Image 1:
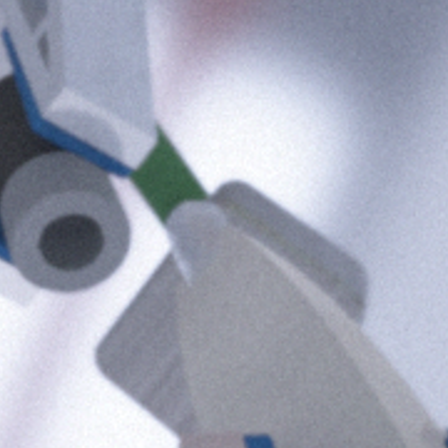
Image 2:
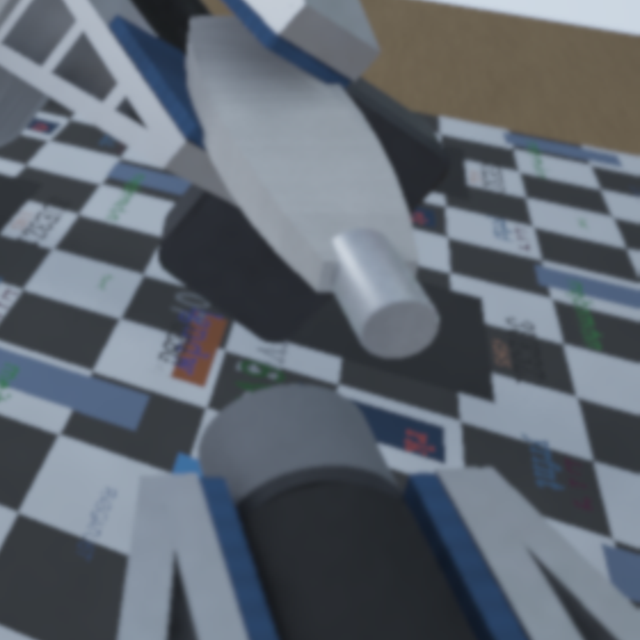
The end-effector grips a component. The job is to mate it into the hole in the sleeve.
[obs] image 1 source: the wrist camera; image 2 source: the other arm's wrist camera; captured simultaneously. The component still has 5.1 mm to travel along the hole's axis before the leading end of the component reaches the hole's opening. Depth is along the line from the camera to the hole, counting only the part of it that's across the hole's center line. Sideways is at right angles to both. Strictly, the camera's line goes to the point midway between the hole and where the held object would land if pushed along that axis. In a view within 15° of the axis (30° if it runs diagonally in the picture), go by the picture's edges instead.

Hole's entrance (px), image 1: x=71, y=242
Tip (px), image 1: x=194, y=227
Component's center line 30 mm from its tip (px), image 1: x=285, y=391
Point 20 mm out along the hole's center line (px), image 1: x=107, y=348
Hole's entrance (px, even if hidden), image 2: x=280, y=441
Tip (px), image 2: x=400, y=329
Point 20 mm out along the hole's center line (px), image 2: x=221, y=295
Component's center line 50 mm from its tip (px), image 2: x=254, y=85
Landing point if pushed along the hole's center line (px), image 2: x=424, y=370
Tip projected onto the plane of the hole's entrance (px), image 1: x=181, y=204

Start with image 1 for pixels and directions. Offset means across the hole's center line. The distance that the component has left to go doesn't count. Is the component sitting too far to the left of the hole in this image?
No

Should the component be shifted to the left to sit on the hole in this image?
Yes

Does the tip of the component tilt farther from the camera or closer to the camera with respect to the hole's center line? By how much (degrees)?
Farther, 3°

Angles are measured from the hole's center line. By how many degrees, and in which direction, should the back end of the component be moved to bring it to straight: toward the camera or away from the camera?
3°, away from the camera
